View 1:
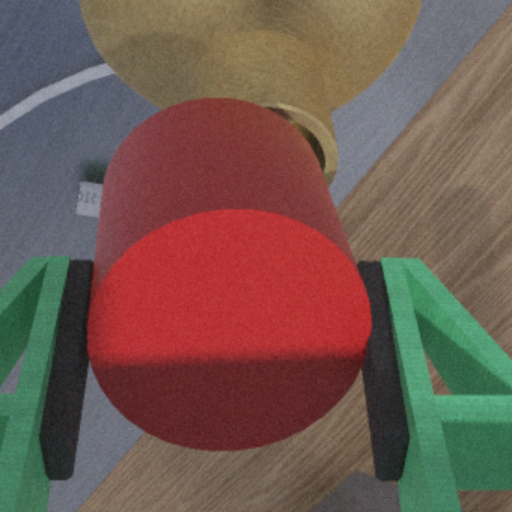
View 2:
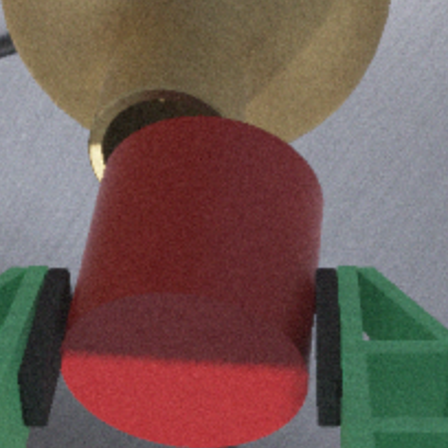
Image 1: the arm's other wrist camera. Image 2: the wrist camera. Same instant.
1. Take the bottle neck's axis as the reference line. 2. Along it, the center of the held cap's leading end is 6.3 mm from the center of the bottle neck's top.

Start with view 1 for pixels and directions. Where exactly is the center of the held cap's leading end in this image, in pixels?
(213, 199)

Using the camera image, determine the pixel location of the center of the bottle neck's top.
(264, 165)

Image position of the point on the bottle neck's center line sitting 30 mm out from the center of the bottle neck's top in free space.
(282, 416)

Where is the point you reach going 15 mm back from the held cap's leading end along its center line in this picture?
(224, 287)

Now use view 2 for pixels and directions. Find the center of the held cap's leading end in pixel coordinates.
(212, 197)

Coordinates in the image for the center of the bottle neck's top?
(164, 154)

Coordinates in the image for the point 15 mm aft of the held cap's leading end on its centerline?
(193, 317)

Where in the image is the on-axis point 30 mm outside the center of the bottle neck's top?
(129, 342)

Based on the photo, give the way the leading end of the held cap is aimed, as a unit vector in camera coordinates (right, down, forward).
[0.07, -0.73, 0.68]

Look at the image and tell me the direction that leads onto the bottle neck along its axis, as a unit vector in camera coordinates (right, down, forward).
[0.02, -0.56, 0.83]

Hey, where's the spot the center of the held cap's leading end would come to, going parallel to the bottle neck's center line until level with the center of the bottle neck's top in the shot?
(216, 163)

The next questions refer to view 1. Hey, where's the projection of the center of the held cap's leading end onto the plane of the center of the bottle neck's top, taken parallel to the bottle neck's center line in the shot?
(213, 158)

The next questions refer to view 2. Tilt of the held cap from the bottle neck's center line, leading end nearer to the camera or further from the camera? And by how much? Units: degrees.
13° nearer

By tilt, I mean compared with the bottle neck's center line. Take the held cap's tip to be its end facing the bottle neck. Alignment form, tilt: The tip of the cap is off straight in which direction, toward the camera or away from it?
The tip is off straight by 13° toward the camera.

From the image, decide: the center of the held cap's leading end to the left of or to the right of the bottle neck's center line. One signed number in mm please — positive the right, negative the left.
5.3

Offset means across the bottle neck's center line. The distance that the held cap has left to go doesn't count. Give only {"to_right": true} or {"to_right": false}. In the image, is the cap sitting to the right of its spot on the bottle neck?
{"to_right": true}

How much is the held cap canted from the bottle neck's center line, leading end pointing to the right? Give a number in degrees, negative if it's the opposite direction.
1

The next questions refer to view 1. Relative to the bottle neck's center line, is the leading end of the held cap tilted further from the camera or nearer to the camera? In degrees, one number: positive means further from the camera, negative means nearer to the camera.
13

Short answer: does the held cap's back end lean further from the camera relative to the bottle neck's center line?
No
